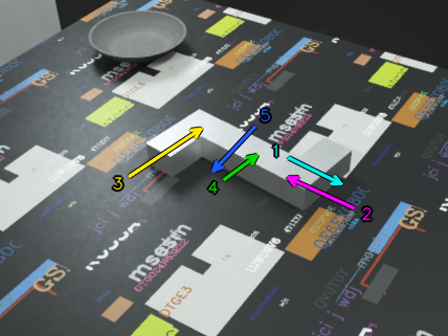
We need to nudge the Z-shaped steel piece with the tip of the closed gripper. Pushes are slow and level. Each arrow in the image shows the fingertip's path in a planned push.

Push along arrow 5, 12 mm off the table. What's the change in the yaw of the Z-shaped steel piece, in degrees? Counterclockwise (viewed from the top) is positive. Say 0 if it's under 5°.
35
